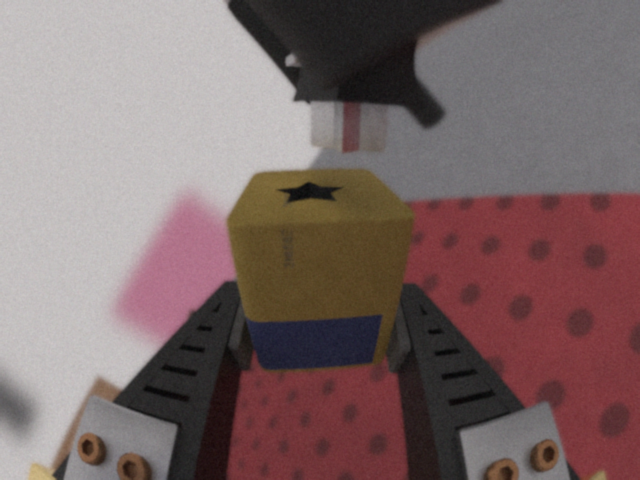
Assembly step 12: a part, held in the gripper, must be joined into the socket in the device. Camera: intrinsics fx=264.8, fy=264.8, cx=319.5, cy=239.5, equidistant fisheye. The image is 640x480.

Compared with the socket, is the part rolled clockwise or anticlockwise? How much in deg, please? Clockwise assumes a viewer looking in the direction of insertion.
16 degrees anticlockwise
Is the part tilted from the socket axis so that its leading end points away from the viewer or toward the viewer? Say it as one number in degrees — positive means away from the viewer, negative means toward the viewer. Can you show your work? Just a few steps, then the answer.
If it were straight, the part would be seen about 82° from end-on
It's seen about 80° from end-on
Its back end leans 82 - 80 = 2° toward the viewer, so its leading end points away from the viewer
=> 2
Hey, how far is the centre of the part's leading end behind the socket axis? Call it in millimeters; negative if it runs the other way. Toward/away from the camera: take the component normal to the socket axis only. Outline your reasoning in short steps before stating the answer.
Leading end at (348, 147), socket at (310, 191)
Gap along the axis ≈ 7.1 mm
Pushed straight in, it lands at (347, 190)
Its miss has a component of 1.3 px away from the viewer
Scale that way ≈ 1.88 px/mm
Offset = 1.3 / 1.88 = 0.7 mm
=> 0.7
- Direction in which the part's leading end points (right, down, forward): [-0.01, 0.87, 0.50]
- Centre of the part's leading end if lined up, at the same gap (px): (309, 147)
